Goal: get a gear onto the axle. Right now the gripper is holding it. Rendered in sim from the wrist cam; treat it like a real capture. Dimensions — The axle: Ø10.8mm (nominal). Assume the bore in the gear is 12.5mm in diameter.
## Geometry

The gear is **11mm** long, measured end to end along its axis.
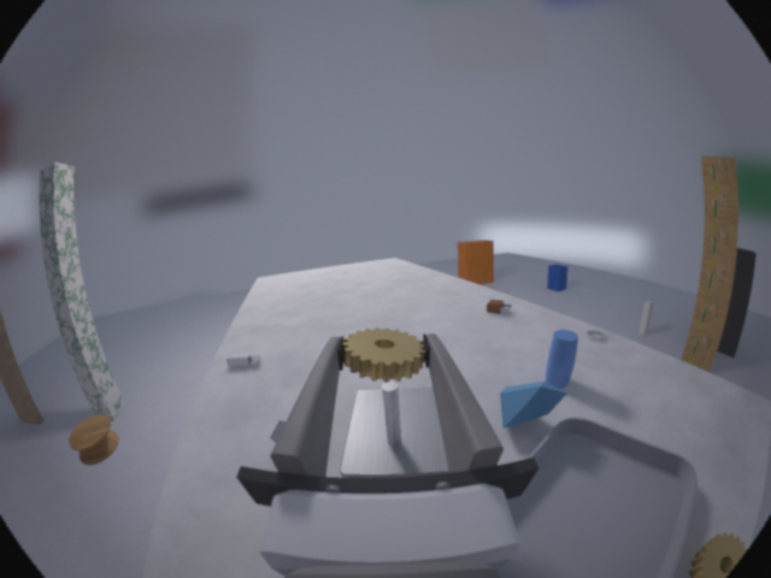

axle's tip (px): (389, 386)
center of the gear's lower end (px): (383, 360)
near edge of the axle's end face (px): (390, 390)
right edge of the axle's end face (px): (397, 385)
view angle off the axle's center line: 55.3°
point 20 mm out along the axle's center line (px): (387, 360)
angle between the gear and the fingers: 95.2°
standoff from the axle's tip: 2.1 cm
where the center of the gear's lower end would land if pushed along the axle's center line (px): (386, 388)
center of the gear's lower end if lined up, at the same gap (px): (387, 358)
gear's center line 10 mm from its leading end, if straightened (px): (382, 345)
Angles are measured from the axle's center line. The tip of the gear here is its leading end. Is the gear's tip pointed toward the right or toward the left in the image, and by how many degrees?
Toward the left, 8.3°
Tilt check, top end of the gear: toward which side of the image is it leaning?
Right
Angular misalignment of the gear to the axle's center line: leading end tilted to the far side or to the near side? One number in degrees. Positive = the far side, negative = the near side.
0.7
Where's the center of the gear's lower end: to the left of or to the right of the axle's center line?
left
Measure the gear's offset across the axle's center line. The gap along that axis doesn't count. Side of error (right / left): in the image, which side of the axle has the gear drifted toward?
Left
